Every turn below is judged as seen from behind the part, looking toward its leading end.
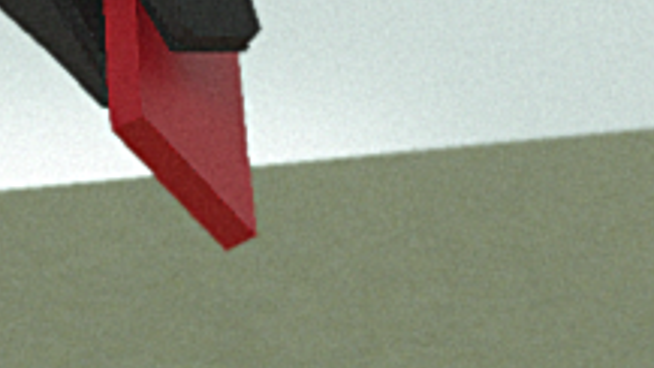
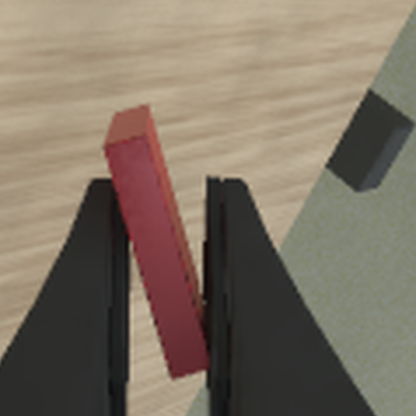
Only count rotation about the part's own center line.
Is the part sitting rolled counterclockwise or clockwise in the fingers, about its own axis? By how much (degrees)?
16 deg counterclockwise
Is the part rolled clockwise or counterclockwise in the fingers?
counterclockwise
